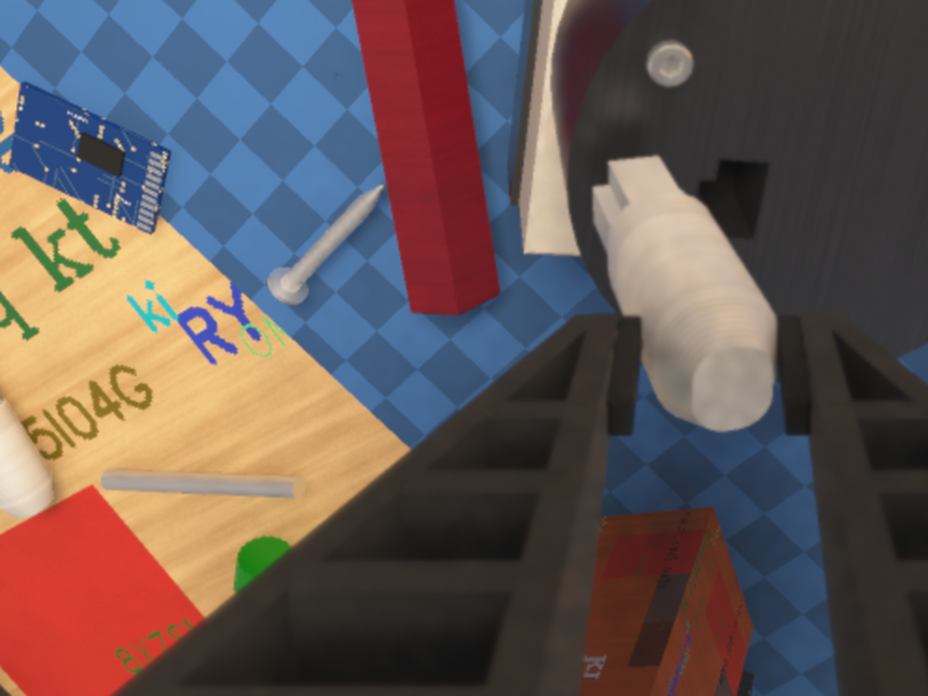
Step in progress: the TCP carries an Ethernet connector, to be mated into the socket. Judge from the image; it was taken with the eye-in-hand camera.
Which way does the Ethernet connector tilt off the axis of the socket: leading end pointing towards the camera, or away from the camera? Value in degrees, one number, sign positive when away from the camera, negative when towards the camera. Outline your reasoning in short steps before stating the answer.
Leading end at (634, 198)
30 mm back along its center line: (692, 310)
If it were straight, that would be at (670, 331)
The difference has a component of 11.2 px towards the camera
At about 7.57 px/mm, that's 11.2 / 7.57 = 1.5 mm
Its back end leans asin(1.5 / 30) = 3° that way, so its leading end points away from the camera
So: +3
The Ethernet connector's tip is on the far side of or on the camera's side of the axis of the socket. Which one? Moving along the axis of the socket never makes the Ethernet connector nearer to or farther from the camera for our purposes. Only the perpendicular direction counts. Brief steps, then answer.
Leading end at (634, 198), socket at (736, 199)
Gap along the axis ≈ 6.3 mm
Pushed straight in, it lands at (628, 176)
Its miss has a component of 57.9 px towards the camera
Scale that way ≈ 6.31 px/mm
Offset = 57.9 / 6.31 = 9.2 mm
So: Camera's side
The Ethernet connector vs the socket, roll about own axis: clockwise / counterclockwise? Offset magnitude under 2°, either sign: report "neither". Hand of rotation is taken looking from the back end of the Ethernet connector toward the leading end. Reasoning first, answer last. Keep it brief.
Across its leading end, its midline runs from (601, 202) to (667, 195)
Matched to the socket, that would run from (601, 198) to (666, 199)
So it's rolled about 9° counterclockwise
So: Counterclockwise
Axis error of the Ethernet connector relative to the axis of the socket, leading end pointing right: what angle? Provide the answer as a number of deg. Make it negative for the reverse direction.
-6
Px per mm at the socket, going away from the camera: 6.1
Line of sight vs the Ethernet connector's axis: 27°
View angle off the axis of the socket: 31°
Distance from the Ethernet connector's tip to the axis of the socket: 15.9 mm
